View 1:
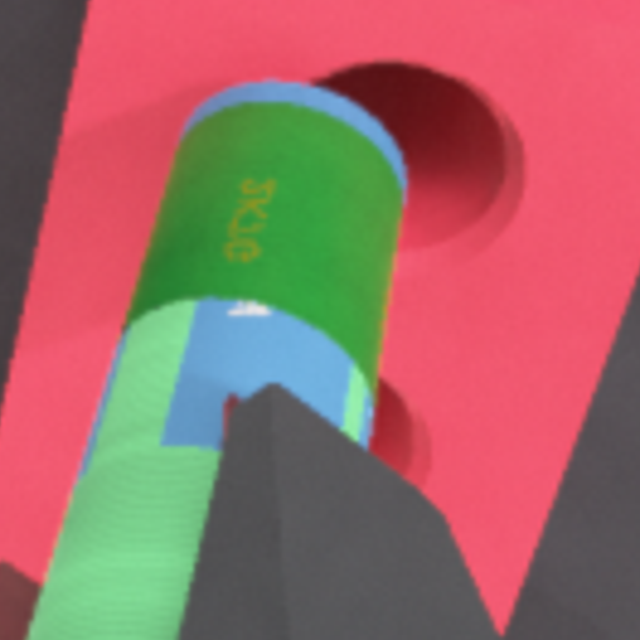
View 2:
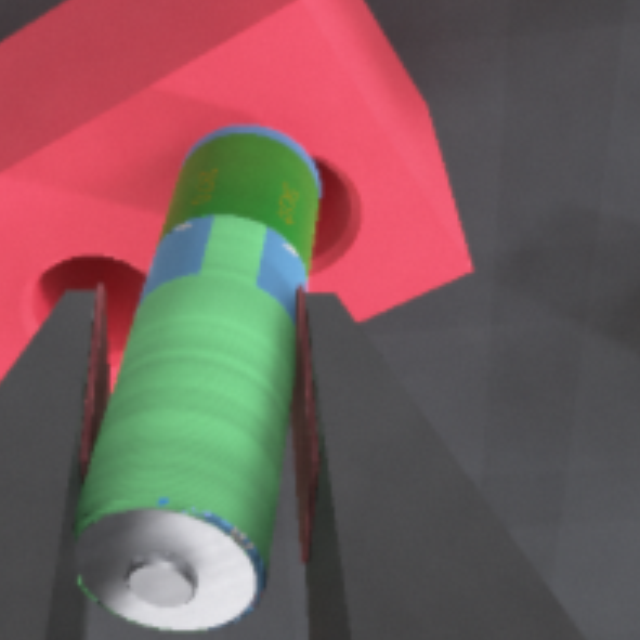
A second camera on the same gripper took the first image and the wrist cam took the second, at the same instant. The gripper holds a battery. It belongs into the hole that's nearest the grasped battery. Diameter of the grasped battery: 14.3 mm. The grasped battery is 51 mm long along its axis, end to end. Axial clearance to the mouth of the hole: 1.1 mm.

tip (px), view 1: [292, 165]
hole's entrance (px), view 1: [390, 171]
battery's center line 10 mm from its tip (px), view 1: [262, 298]
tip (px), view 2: [249, 184]
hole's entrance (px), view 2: [280, 218]
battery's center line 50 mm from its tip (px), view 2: [163, 572]
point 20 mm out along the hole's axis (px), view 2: [291, 346]
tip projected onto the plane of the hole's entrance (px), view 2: [249, 177]
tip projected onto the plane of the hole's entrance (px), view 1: [292, 152]

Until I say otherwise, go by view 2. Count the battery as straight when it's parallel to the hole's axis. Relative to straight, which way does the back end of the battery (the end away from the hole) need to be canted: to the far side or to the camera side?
Far side

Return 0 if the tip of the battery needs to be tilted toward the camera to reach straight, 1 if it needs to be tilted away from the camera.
0

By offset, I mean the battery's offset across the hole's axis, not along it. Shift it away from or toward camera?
Away

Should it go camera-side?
No.

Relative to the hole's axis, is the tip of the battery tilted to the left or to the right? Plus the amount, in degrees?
right, 8°

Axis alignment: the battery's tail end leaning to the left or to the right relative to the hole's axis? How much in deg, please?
left, 8°
